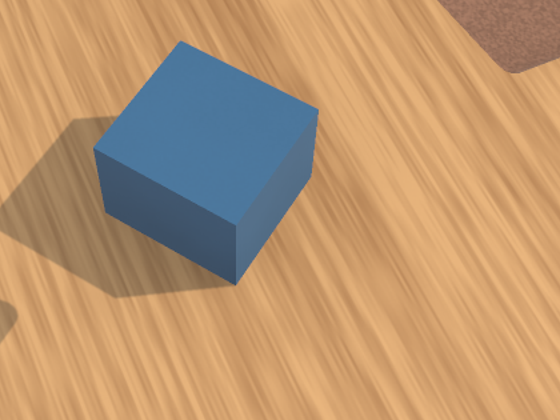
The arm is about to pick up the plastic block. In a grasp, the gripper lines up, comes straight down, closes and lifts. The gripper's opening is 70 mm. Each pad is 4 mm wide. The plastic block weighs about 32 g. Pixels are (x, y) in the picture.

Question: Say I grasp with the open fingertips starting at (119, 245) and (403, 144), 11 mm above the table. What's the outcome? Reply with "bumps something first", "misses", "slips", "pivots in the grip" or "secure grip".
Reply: slips
